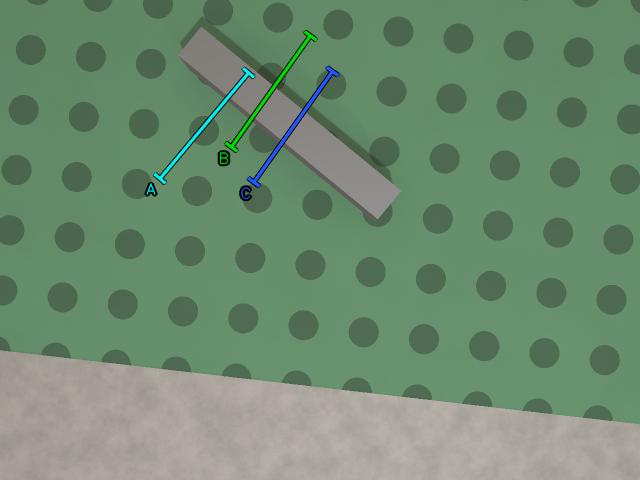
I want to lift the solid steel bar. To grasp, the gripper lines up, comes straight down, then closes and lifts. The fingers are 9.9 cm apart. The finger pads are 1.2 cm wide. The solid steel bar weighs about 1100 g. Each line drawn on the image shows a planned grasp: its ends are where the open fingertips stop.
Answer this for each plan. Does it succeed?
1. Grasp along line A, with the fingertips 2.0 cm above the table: No.
